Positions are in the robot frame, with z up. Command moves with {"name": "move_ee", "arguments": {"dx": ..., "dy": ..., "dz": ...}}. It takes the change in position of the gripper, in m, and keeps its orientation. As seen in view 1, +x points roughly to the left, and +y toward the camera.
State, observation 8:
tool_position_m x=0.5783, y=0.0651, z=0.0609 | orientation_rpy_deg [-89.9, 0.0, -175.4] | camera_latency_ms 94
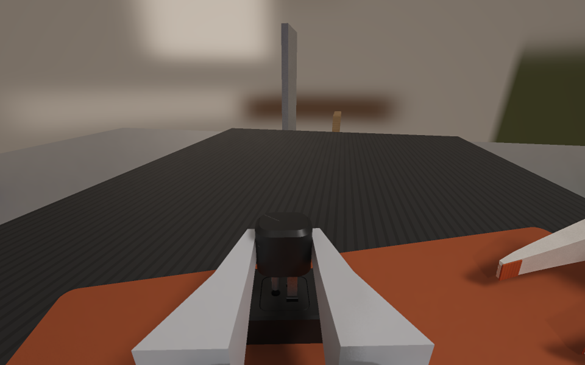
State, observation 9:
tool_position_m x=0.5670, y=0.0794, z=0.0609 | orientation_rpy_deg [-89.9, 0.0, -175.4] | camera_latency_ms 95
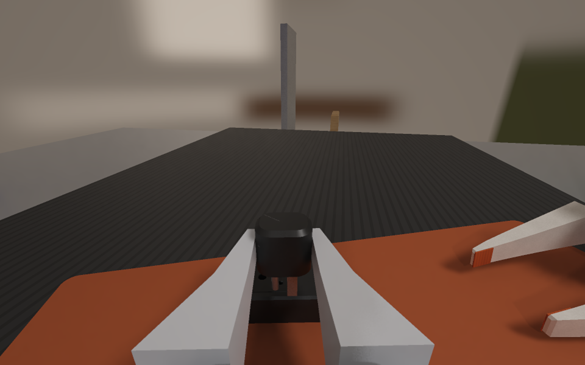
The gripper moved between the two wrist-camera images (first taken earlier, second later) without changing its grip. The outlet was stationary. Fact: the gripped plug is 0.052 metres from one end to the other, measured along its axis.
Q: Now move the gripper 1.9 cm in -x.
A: {"name": "move_ee", "arguments": {"dx": -0.0190, "dy": 0.0000, "dz": 0.0000}}
